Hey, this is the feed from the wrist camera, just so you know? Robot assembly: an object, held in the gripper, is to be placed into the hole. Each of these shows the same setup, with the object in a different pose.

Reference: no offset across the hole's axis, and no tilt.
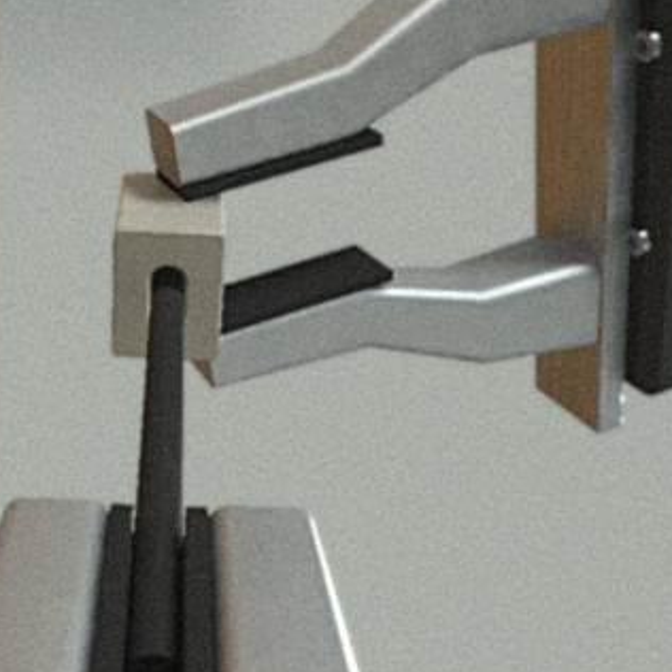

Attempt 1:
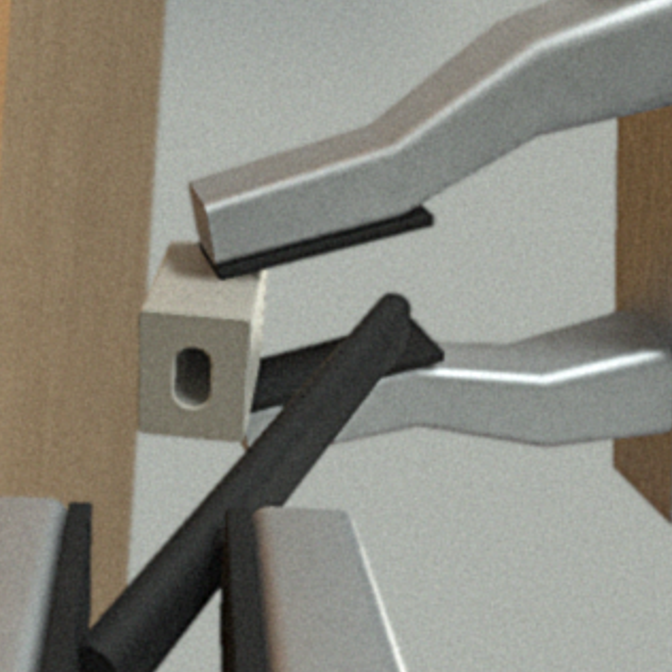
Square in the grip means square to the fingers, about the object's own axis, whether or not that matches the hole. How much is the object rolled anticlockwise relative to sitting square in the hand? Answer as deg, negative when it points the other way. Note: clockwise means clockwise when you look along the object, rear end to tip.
1

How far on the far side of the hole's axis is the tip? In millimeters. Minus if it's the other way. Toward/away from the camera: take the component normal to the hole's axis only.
-14.1

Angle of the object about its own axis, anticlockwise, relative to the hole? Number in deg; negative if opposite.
-1

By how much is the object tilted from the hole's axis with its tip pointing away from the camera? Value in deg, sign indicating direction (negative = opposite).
-3

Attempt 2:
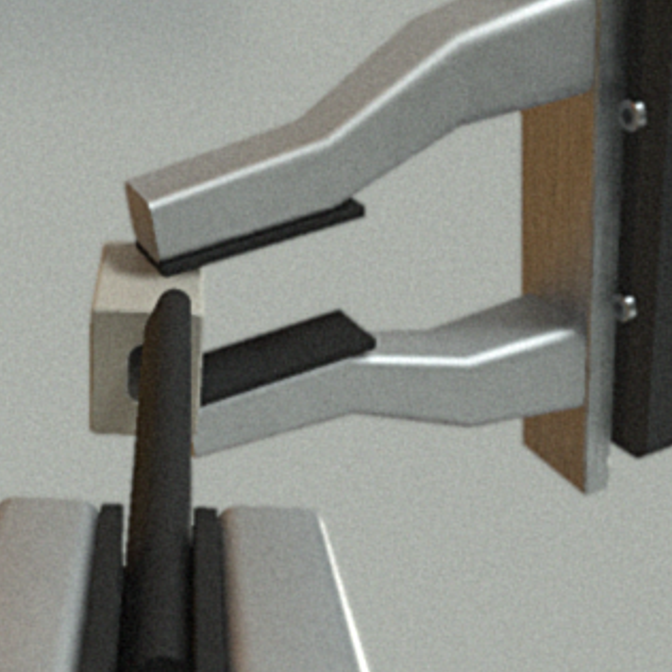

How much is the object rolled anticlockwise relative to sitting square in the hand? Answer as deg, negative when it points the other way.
-24

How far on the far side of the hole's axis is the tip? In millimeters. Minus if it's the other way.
-9.4

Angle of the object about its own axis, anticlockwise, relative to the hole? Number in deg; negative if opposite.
-24

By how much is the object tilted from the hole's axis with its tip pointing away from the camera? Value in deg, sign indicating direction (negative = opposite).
0

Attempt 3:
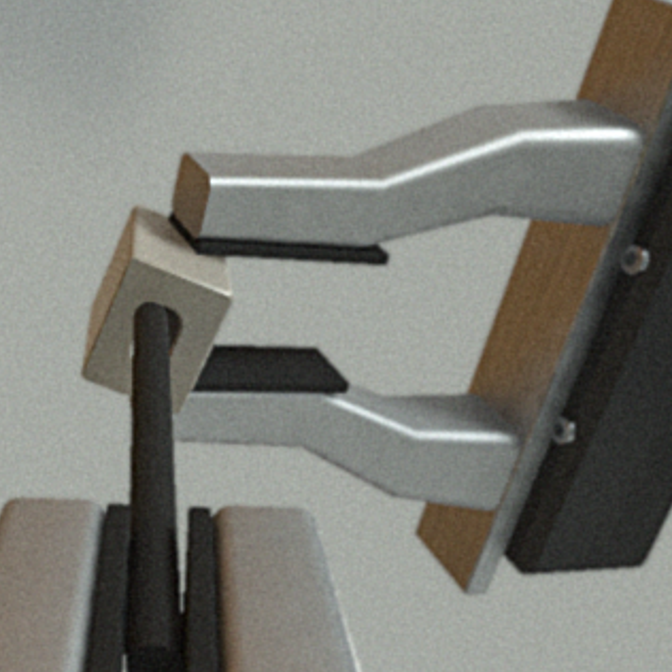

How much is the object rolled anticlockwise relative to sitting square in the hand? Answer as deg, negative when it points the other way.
6

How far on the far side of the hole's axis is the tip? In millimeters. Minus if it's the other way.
-1.9

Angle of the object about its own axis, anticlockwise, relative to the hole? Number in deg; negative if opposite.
26

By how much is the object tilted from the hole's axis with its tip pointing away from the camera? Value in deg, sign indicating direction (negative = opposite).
-1

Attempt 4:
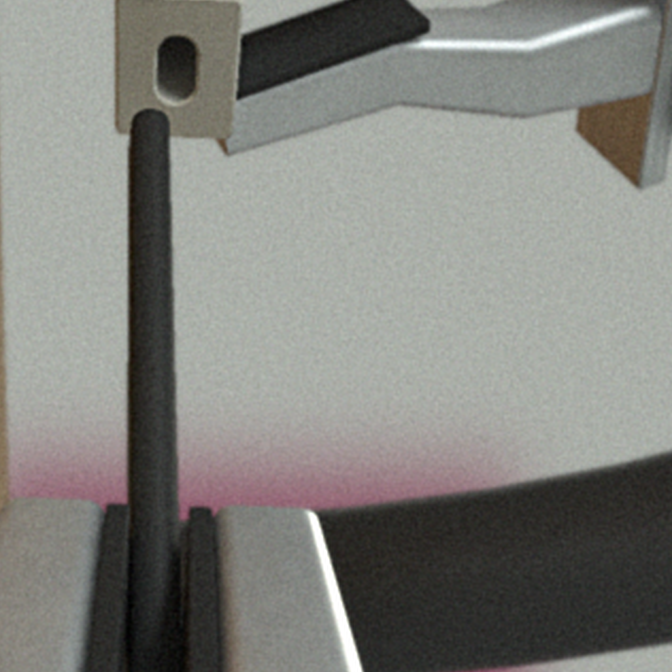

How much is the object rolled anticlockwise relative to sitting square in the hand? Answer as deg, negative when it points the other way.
-5

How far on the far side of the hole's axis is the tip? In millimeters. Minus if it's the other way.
2.4

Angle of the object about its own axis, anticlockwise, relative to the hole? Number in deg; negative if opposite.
-5

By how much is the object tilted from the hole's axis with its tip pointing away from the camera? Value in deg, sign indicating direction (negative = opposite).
-11

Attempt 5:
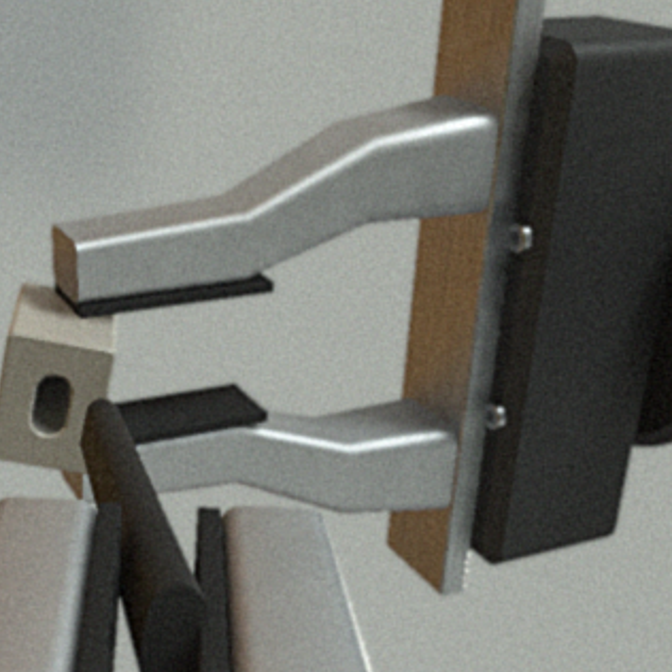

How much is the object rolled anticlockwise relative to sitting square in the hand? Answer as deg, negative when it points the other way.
-9

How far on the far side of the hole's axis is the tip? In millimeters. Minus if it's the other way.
0.9

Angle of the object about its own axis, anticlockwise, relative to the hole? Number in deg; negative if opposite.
-1

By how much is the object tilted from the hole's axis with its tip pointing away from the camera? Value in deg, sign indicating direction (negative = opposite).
10

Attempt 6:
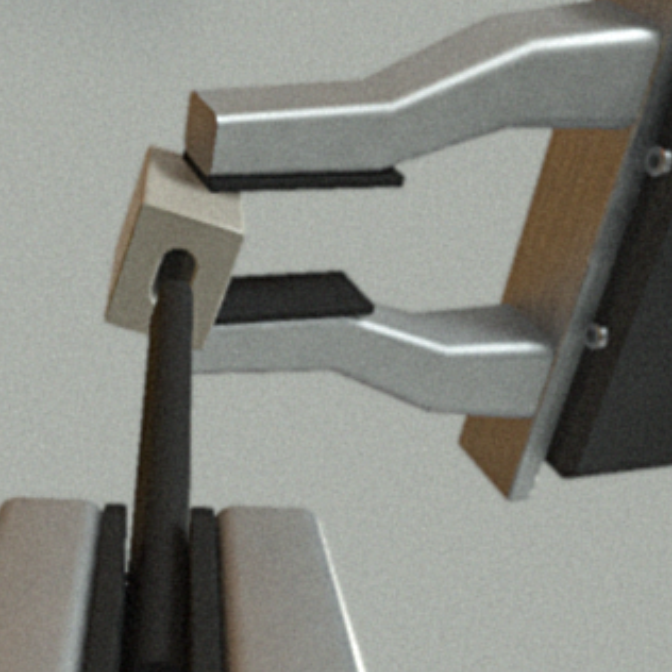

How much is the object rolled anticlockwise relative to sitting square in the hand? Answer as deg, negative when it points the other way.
-16

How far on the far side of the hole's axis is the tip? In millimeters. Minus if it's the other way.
0.0

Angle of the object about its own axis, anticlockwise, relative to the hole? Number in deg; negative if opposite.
0

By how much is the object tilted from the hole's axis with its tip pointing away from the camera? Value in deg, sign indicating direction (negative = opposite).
0

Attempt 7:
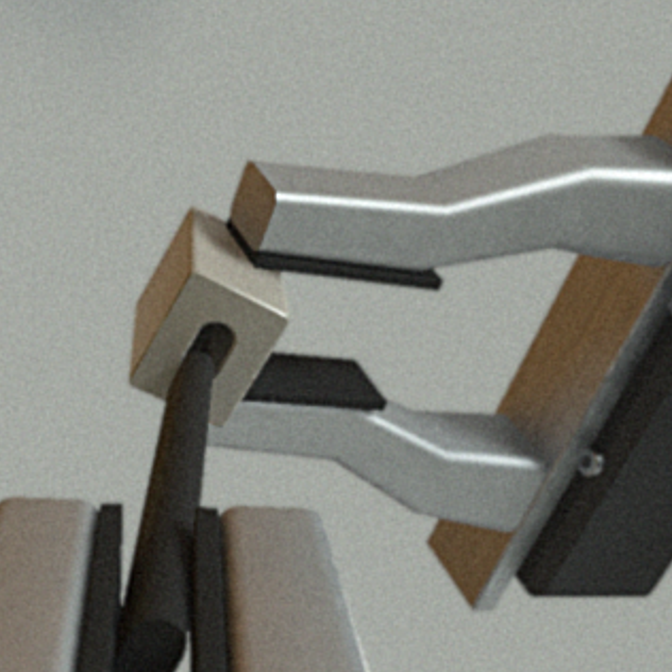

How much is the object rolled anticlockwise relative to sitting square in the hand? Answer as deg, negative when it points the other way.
-23

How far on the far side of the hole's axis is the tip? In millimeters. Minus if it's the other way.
4.1

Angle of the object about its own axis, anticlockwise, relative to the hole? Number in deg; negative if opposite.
3

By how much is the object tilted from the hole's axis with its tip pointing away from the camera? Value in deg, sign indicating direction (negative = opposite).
9
